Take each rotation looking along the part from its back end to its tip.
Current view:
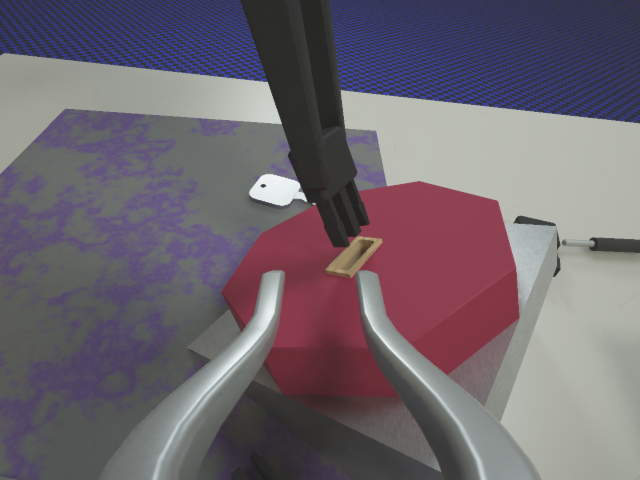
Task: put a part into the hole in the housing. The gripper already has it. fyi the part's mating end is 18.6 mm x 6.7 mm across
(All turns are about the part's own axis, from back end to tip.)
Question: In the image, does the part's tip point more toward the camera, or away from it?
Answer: away

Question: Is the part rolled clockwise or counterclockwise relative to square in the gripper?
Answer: clockwise
